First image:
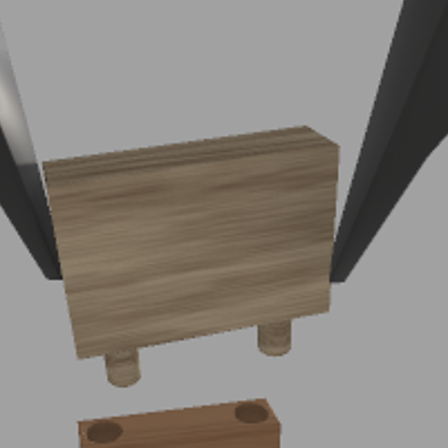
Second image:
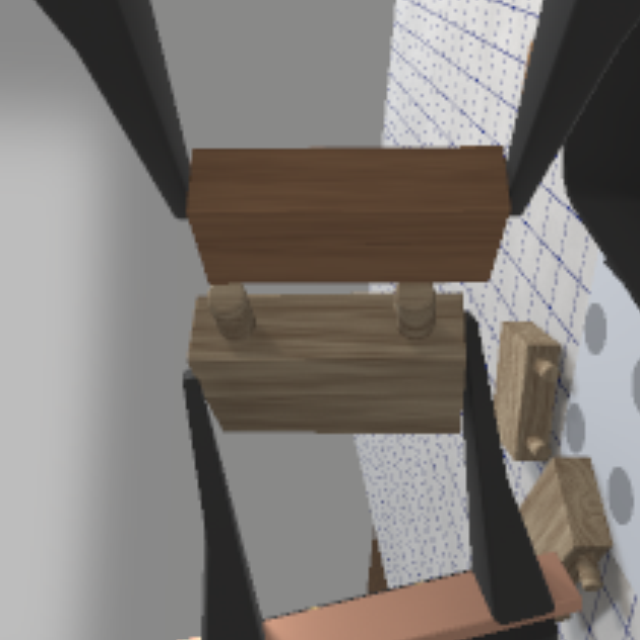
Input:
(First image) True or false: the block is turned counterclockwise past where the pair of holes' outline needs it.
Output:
True

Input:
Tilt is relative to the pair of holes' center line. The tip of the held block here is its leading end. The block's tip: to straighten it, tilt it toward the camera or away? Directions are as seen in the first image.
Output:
Toward, by 5.7°.

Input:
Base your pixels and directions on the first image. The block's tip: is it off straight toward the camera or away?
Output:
Away, by 5.7°.

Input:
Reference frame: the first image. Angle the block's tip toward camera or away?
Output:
toward

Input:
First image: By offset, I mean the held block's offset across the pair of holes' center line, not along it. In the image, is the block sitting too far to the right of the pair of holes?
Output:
Yes

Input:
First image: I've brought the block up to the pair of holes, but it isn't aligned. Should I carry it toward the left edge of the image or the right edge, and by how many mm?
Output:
The left edge, 6.1 mm

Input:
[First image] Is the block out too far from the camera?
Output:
Yes

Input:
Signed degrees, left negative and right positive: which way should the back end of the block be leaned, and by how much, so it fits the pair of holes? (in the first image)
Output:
+3.2°

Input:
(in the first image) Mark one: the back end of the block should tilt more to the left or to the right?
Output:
right

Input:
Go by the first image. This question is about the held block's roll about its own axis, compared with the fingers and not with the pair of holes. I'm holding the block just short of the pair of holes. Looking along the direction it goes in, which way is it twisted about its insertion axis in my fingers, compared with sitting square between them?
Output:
Counterclockwise

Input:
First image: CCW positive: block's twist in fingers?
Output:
+15.2°

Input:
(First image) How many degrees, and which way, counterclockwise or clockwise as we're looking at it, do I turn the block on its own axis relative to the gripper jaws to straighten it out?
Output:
15.2 degrees clockwise
